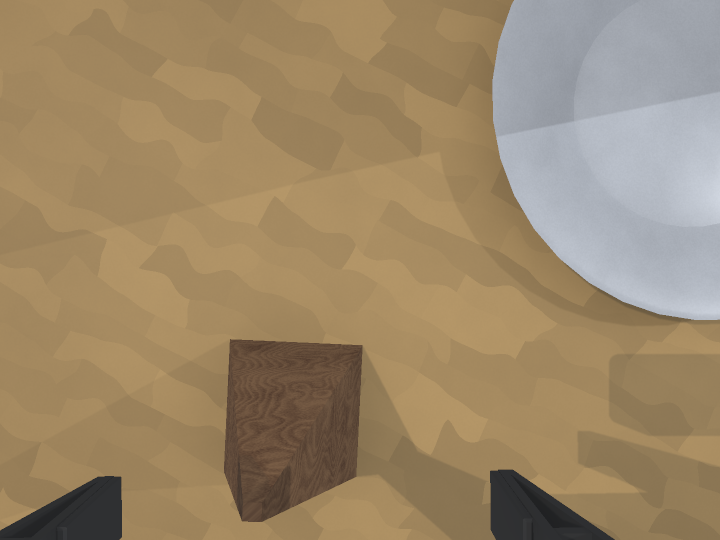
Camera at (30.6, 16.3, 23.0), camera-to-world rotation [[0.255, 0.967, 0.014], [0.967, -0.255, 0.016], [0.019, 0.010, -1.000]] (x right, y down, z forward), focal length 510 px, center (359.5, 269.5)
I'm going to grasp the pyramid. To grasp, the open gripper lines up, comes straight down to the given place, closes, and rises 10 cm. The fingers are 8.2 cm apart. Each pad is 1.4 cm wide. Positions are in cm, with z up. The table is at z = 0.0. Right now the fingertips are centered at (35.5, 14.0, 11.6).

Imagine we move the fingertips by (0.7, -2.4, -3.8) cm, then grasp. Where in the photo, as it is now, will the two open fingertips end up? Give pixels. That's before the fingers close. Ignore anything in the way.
(108, 488) and (385, 484)

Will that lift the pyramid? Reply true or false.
true
